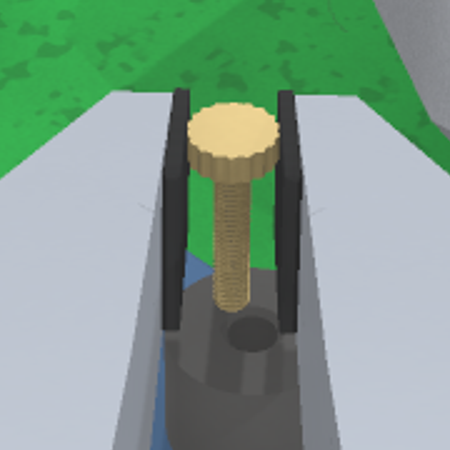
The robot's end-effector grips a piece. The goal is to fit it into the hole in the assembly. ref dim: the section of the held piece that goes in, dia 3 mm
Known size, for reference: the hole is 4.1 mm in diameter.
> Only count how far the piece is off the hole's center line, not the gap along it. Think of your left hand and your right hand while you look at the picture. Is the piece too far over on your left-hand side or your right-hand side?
It's too far over on the left-hand side.

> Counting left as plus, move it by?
-1.8 mm

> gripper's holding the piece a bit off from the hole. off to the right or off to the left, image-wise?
to the left

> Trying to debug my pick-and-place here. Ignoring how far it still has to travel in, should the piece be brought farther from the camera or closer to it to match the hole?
Closer

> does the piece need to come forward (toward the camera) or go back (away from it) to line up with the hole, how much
forward, 3.1 mm

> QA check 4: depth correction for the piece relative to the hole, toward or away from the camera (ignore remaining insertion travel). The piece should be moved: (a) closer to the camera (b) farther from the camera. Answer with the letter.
a

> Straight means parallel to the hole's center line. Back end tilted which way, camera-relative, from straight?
Away from the camera.

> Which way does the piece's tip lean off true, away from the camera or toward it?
Toward

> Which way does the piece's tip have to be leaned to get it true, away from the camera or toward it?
Away
